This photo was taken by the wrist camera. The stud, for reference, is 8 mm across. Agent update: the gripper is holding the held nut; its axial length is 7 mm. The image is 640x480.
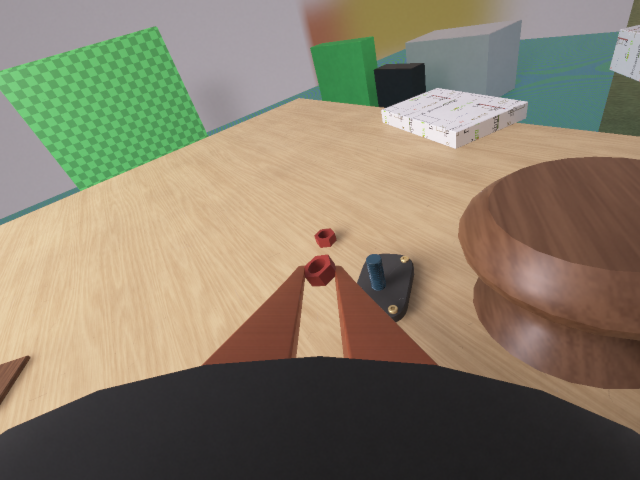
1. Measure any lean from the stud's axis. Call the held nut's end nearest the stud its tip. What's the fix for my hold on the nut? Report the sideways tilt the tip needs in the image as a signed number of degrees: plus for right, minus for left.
-15°
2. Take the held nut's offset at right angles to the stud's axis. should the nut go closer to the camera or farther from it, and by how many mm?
farther from the camera, 13.2 mm
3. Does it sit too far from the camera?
No.
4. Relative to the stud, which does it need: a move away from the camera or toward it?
away
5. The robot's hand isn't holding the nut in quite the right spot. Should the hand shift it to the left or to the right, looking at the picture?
It should shift it to the right.
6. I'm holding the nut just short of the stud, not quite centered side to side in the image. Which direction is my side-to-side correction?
Rightward.
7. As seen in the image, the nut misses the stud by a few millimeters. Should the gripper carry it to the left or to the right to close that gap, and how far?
To the right, 24.8 mm
